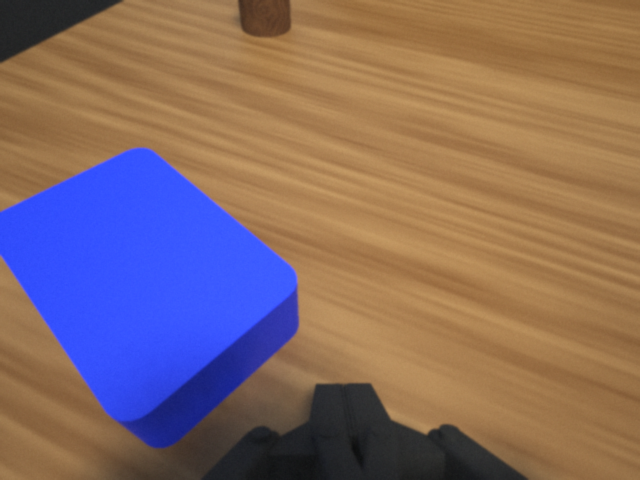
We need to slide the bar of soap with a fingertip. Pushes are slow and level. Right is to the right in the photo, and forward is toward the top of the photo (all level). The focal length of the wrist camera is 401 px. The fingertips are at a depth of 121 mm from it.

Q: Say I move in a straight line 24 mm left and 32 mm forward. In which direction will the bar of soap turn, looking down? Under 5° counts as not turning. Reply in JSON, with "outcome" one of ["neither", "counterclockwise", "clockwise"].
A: {"outcome": "counterclockwise"}

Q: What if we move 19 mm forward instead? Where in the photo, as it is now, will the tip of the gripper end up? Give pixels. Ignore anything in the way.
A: (341, 342)
